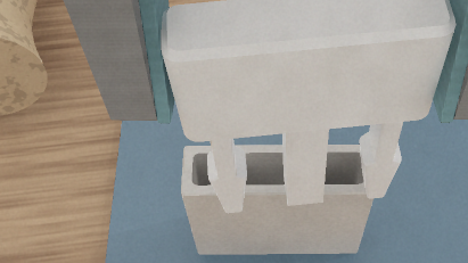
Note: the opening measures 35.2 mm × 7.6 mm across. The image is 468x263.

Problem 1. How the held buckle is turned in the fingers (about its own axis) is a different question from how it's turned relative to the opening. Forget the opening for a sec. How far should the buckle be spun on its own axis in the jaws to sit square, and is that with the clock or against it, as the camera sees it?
5 degrees with the clock
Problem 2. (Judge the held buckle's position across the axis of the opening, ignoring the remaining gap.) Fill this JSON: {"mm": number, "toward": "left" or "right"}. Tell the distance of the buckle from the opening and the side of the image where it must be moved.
{"mm": 5.2, "toward": "left"}
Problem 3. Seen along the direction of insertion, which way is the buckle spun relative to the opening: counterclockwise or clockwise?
It's spun counterclockwise.
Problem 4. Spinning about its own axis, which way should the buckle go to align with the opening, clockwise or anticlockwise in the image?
It should go clockwise.
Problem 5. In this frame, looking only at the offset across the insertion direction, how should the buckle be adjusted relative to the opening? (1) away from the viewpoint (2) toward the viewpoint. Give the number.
1
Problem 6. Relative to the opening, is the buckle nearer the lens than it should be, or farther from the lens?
Nearer
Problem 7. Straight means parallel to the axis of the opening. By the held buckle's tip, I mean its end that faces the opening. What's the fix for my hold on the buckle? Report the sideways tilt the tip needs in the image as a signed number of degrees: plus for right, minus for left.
-2°
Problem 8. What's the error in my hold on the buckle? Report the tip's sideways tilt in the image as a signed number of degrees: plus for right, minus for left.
2°
